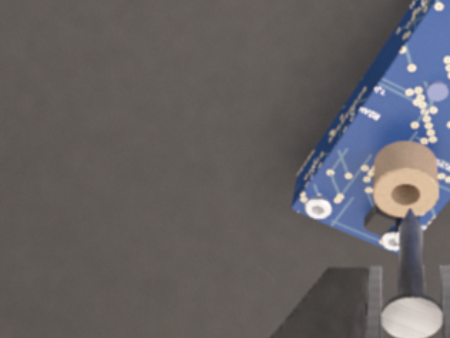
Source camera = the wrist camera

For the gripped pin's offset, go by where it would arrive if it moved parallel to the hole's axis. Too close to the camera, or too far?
Too close.
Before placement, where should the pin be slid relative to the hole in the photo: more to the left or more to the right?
It should be slid more to the left.
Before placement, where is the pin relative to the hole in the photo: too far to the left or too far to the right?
It's too far to the right.
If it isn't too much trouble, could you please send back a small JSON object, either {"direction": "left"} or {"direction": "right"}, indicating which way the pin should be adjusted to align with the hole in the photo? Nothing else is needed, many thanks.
{"direction": "left"}
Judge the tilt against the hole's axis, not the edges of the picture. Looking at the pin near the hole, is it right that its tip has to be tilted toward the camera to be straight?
Yes
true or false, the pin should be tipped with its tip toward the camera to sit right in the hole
true
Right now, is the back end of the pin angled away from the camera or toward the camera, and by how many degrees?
Toward the camera, 7 degrees
